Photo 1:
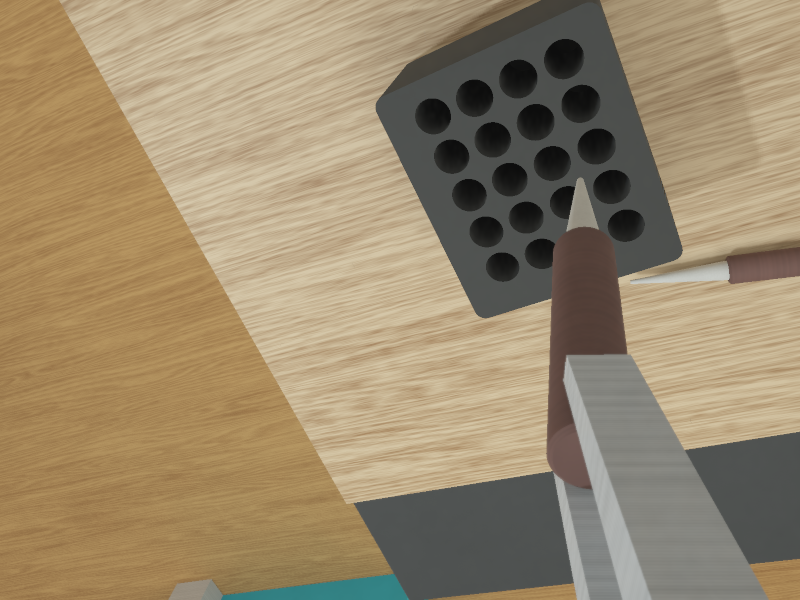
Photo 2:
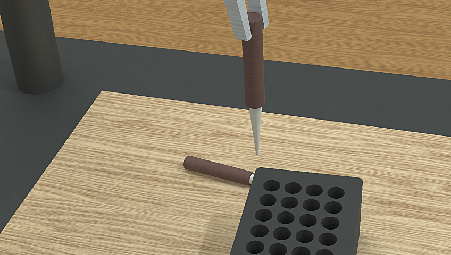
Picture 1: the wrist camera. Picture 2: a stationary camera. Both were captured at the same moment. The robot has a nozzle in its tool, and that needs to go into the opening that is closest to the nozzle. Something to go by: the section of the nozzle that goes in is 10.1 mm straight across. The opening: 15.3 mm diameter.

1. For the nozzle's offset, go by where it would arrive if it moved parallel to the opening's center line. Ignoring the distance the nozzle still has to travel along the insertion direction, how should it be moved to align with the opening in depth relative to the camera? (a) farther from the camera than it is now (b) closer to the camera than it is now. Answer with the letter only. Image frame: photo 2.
a
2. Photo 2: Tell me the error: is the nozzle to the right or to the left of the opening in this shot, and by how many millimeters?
To the right, 1.2 millimeters
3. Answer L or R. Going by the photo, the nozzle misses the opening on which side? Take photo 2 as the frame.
R
